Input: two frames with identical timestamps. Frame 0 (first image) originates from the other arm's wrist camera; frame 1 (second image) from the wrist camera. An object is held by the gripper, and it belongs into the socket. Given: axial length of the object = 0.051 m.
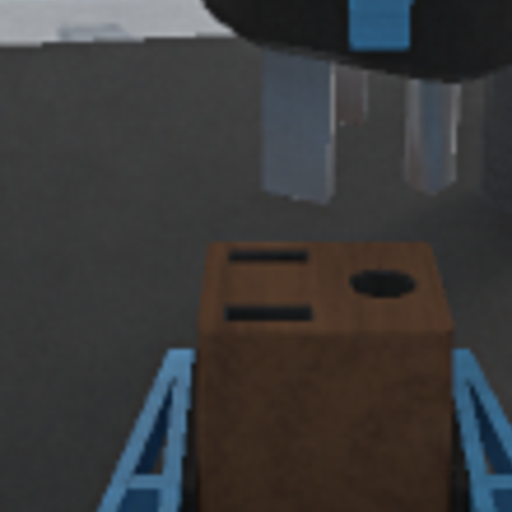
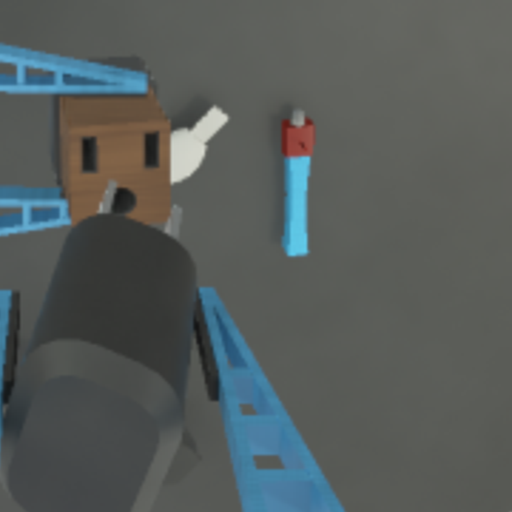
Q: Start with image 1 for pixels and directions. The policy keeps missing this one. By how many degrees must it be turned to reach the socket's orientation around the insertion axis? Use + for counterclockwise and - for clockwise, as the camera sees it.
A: 18°

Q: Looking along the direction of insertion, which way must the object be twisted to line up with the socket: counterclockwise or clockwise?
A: counterclockwise

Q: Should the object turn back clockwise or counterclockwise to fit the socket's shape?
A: counterclockwise

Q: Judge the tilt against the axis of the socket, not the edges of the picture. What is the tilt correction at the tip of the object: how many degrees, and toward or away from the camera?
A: 19° toward the camera

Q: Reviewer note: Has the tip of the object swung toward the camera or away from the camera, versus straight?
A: The tip has swung 19° away from the camera.

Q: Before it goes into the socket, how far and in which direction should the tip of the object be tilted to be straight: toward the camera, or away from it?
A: 19° toward the camera

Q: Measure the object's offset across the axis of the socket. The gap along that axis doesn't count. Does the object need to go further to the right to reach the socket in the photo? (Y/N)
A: N
